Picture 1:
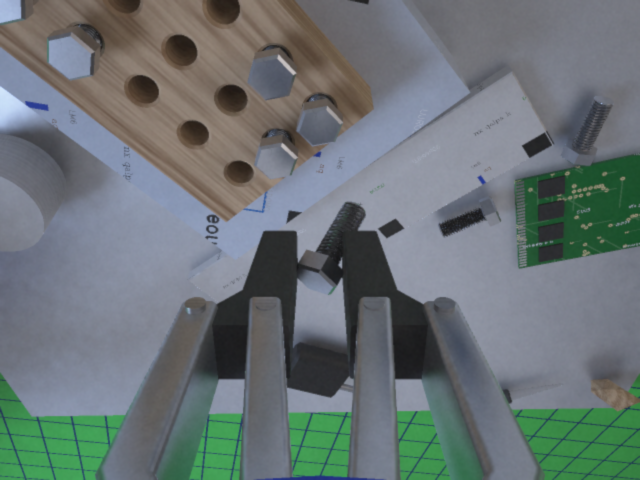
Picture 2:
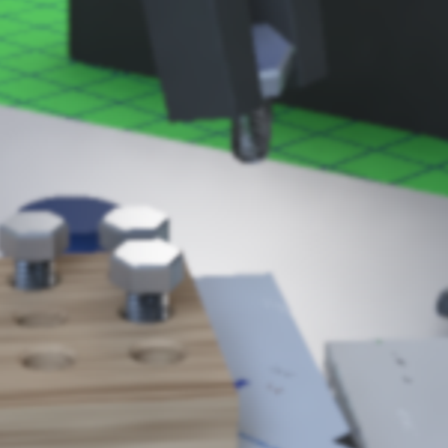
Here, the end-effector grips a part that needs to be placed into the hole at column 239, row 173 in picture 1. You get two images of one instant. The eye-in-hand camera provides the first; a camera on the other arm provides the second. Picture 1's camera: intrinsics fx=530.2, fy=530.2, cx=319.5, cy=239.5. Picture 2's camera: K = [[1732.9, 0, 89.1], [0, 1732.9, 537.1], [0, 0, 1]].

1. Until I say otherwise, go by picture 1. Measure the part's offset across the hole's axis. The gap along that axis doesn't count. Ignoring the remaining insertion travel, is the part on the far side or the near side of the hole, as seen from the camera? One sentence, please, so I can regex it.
It is on the near side.
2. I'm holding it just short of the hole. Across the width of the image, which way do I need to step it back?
To the left.
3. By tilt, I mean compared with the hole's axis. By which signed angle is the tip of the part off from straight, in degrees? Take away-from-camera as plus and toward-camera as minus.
-20°
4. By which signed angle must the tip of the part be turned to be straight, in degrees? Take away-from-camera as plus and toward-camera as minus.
+20°
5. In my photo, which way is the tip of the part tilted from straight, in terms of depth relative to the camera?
Toward the camera
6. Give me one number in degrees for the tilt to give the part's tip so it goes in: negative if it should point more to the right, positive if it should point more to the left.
+25°
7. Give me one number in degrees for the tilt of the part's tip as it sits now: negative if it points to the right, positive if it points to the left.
-25°
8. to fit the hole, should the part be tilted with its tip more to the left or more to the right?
left
